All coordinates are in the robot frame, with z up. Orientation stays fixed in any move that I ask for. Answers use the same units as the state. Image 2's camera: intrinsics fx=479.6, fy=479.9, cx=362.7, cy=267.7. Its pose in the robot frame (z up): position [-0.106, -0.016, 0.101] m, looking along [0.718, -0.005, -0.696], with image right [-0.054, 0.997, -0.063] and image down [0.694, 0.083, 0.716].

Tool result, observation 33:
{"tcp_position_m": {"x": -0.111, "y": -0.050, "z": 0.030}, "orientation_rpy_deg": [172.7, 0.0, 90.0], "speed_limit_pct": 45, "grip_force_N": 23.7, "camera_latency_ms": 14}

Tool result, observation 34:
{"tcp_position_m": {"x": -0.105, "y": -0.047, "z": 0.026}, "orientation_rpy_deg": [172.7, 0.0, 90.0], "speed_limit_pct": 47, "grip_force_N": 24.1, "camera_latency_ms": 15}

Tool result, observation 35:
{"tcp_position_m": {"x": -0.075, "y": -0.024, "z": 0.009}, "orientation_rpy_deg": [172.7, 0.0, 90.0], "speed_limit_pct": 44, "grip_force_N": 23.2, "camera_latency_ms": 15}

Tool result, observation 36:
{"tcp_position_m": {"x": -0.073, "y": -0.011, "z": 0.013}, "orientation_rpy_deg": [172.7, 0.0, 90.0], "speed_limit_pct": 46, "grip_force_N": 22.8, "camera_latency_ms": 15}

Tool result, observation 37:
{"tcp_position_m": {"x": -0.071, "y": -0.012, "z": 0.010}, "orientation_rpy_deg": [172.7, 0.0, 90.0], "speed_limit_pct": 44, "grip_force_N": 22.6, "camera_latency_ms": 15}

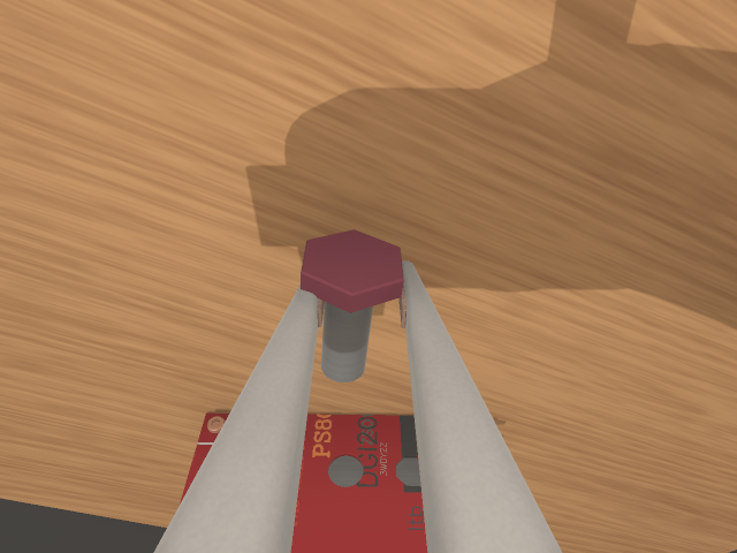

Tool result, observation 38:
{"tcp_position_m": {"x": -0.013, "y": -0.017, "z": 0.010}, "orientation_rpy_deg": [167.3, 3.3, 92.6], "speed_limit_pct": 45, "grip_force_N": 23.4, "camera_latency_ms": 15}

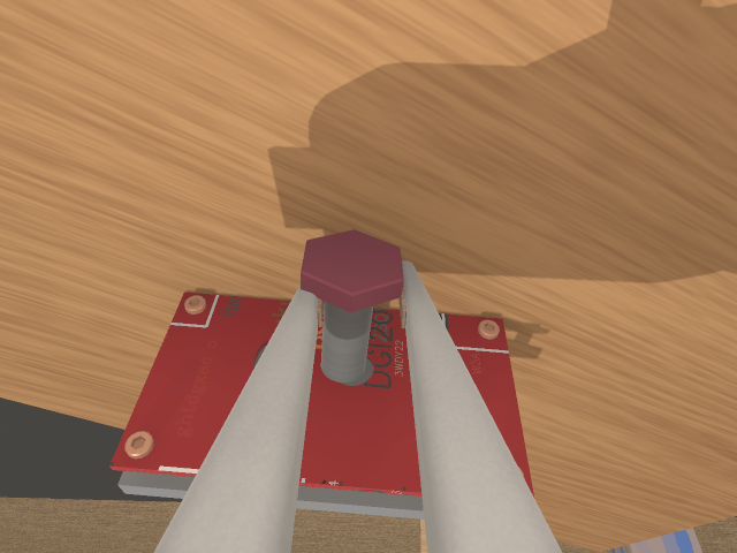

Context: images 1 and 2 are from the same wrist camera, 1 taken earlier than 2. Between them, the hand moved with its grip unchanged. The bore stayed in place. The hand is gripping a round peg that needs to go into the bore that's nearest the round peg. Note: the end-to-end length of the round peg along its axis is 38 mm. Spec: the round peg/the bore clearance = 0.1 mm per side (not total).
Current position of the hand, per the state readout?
{"x": -0.013, "y": -0.017, "z": 0.010}
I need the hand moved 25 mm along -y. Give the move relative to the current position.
{"x": 0.000, "y": -0.025, "z": 0.000}
